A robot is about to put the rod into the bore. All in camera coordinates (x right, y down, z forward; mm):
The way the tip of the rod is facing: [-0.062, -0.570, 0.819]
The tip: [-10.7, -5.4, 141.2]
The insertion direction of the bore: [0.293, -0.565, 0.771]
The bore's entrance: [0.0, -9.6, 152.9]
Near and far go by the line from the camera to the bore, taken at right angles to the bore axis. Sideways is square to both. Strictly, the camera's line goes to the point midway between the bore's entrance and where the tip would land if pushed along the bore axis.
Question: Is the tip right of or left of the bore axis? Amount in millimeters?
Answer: Left, 7.6 mm
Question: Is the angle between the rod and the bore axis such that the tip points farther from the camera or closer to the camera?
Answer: Farther
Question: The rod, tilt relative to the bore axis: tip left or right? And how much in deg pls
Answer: Left, 18°
